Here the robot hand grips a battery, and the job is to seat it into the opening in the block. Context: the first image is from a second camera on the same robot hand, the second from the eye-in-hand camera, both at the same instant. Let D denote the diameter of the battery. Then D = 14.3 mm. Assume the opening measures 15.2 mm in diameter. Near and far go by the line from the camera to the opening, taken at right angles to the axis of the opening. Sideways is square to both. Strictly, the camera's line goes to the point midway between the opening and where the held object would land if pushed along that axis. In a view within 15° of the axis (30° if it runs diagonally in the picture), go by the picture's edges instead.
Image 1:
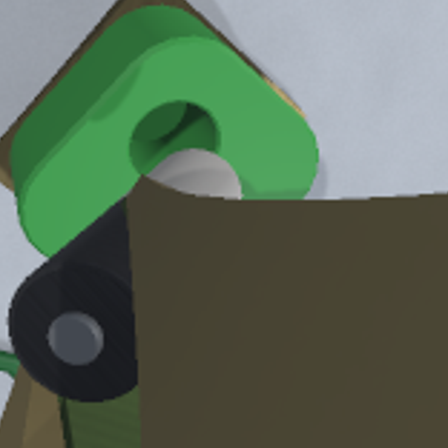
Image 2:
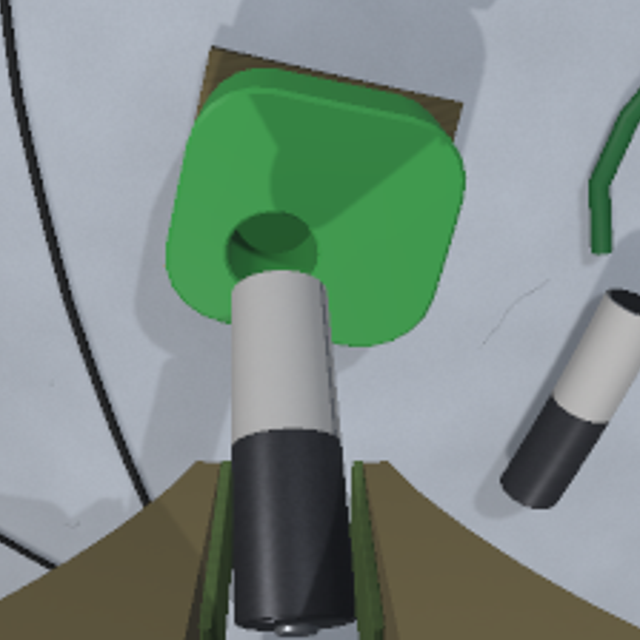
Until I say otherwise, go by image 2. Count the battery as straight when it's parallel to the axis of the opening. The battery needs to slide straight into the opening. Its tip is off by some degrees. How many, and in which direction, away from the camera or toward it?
32 degrees, toward the camera.
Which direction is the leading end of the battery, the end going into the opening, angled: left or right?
left
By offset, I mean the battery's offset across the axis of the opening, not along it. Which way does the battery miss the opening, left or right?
right
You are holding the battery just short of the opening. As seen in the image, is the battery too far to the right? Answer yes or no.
Yes
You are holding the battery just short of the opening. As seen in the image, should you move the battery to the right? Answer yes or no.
No
